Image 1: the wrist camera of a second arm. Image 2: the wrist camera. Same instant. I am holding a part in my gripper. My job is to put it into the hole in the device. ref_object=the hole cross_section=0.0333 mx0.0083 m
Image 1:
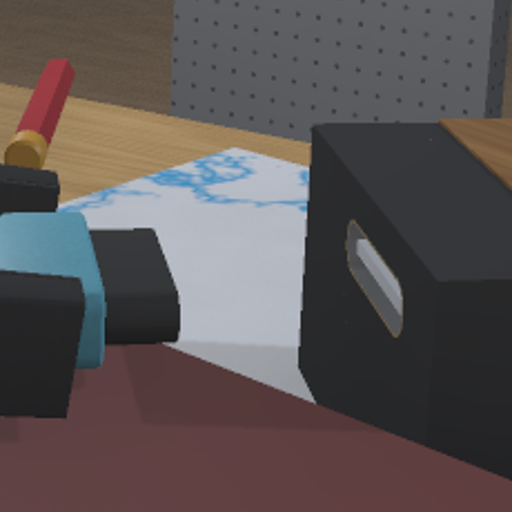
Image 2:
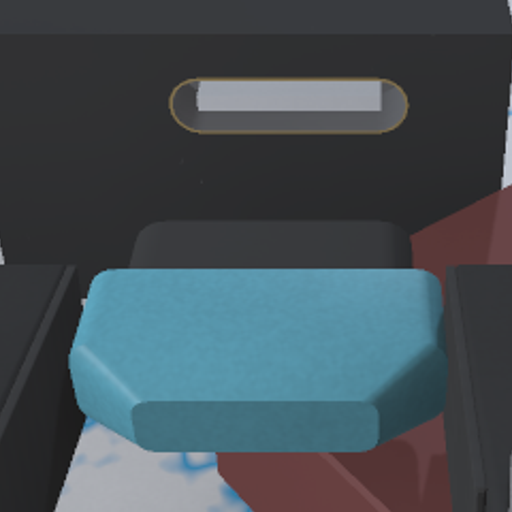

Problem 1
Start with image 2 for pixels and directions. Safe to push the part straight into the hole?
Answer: Yes. It's lined up and straight, so push it straight in.
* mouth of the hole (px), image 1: x=373, y=275
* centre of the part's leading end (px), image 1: x=164, y=282
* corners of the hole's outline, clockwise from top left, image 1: x=349, y=215, x=403, y=290, x=399, y=343, x=346, y=263
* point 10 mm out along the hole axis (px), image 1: x=311, y=277
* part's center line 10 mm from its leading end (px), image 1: x=98, y=284
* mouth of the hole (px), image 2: x=288, y=106
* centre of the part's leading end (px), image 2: x=274, y=246
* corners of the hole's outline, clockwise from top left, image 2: x=171, y=80, x=404, y=80, x=402, y=130, x=177, y=130
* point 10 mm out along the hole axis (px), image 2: x=285, y=143
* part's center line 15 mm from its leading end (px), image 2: x=265, y=331
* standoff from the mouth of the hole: 32.7 mm
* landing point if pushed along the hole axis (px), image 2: x=288, y=106
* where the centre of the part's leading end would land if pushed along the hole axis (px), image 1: x=373, y=276
